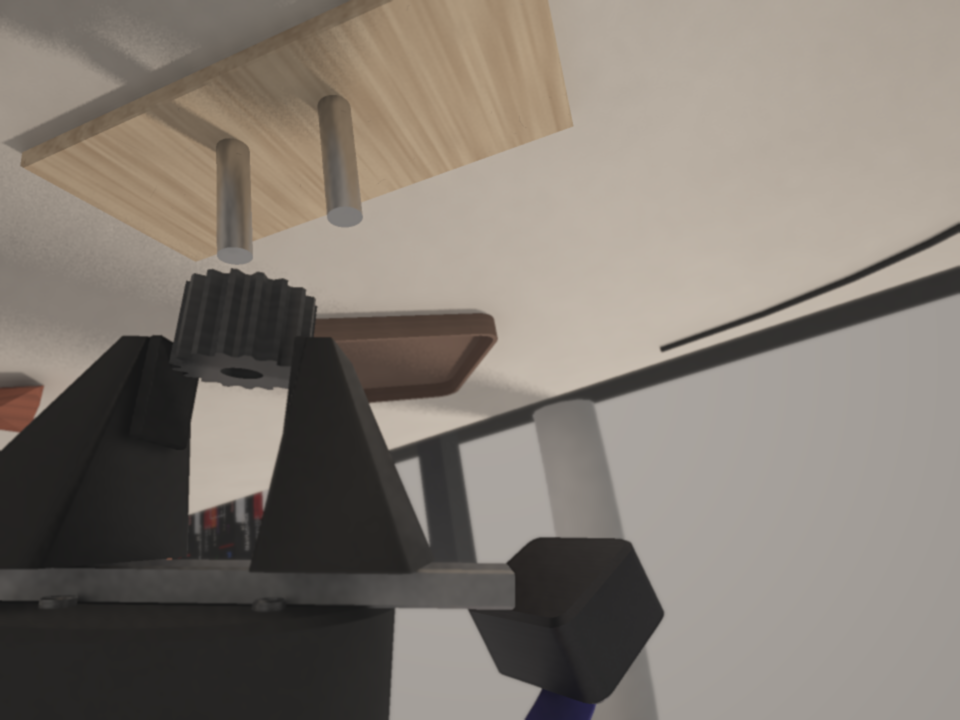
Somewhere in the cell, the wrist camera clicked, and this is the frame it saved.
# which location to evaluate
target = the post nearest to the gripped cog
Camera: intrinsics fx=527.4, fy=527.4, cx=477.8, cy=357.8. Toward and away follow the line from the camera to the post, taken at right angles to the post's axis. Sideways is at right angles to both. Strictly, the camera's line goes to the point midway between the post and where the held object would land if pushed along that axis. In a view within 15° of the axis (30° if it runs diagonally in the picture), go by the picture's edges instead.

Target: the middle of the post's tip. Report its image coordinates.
(235, 256)
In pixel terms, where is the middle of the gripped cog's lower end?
(254, 297)
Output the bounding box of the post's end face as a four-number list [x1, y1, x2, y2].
[216, 247, 253, 264]
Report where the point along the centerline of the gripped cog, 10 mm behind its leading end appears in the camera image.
(247, 339)
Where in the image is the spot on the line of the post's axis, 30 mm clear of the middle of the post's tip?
(237, 375)
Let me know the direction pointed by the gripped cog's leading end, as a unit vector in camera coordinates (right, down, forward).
[0.01, -0.95, 0.31]
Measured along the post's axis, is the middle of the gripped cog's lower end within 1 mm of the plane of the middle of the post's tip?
No
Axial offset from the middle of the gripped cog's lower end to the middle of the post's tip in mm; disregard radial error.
14 mm
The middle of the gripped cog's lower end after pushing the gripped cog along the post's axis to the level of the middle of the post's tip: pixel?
(252, 242)
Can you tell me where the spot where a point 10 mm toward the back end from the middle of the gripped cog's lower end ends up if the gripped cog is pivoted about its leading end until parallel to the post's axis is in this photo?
(255, 338)
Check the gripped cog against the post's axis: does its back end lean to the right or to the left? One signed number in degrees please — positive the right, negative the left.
-9
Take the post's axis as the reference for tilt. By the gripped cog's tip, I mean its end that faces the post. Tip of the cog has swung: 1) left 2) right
2
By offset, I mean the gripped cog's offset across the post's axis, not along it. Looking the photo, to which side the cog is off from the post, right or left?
Right
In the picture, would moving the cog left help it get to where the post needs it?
Yes
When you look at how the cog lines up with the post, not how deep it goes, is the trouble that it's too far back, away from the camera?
No
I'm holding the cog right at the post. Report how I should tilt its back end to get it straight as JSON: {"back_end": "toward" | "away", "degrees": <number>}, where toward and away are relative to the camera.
{"back_end": "toward", "degrees": 5}
